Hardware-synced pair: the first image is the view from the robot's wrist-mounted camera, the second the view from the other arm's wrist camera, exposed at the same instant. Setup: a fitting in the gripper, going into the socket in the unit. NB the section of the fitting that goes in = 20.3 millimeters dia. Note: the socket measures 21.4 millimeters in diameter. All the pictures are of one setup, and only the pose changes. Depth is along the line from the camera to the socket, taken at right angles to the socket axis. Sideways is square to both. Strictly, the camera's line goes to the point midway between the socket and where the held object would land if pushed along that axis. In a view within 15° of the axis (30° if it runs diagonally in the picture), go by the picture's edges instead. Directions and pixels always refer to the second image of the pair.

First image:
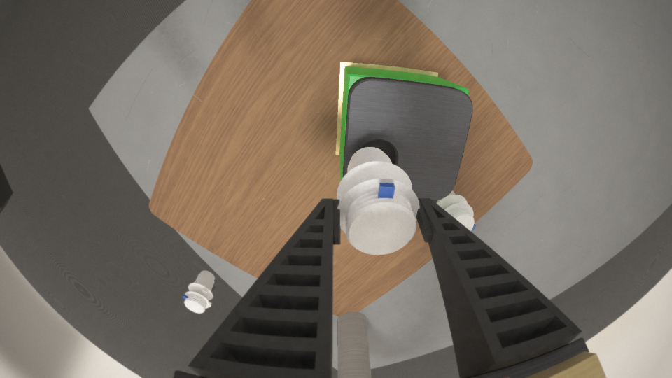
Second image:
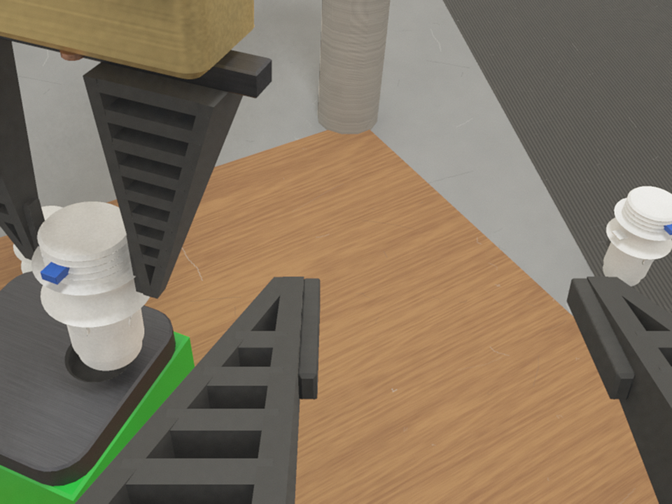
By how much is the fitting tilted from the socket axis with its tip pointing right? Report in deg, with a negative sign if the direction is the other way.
-3

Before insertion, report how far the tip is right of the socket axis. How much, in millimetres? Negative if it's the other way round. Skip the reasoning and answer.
4

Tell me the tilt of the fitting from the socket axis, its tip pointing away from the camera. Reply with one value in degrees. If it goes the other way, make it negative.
-2

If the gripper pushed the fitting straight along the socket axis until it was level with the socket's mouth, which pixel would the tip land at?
(114, 358)

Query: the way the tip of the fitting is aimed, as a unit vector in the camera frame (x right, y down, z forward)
[-0.07, 0.75, 0.66]

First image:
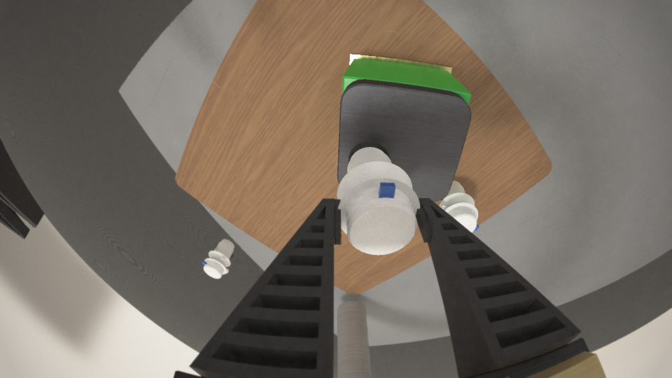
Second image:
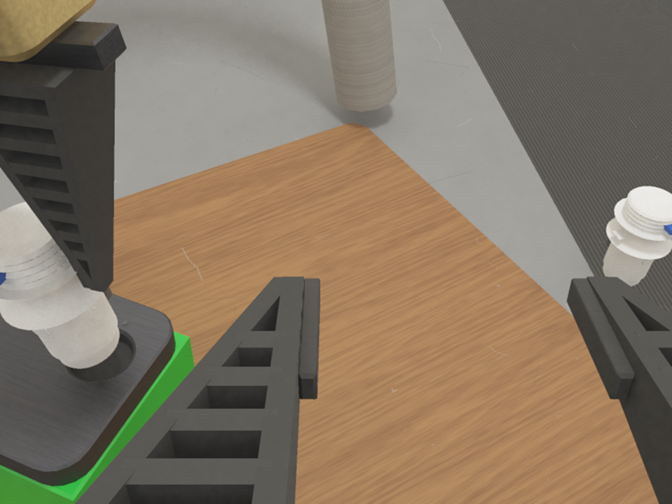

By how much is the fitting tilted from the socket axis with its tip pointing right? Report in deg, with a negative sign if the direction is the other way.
9

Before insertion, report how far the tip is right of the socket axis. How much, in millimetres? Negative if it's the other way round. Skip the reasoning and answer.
-2

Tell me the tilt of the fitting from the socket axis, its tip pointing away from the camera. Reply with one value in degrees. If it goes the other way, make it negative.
-5

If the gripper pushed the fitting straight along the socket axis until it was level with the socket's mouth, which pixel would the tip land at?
(95, 360)

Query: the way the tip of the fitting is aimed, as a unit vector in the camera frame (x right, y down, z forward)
[0.13, 0.70, 0.70]

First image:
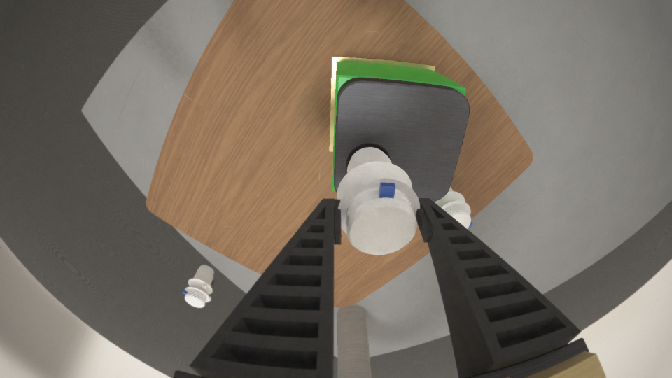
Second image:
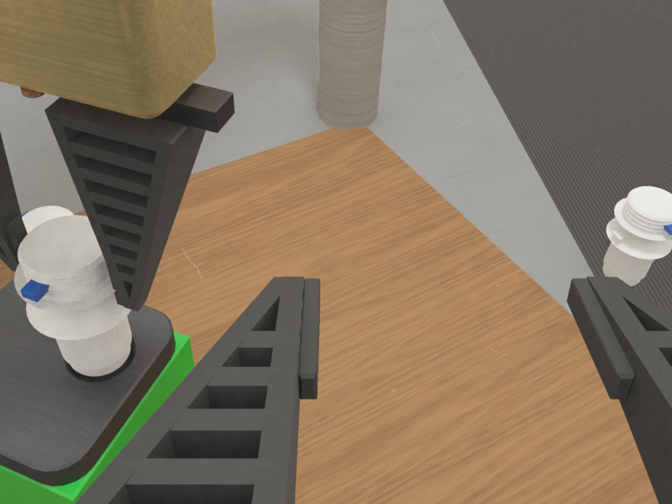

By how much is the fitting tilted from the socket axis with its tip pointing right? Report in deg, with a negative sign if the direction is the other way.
0

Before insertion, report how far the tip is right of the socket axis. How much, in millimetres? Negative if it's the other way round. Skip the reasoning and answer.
0

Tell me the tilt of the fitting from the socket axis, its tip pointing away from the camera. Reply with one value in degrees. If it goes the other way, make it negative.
0

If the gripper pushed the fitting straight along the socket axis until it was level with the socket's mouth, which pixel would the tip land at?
(100, 353)

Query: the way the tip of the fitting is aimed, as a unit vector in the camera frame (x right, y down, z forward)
[-0.04, 0.71, 0.71]
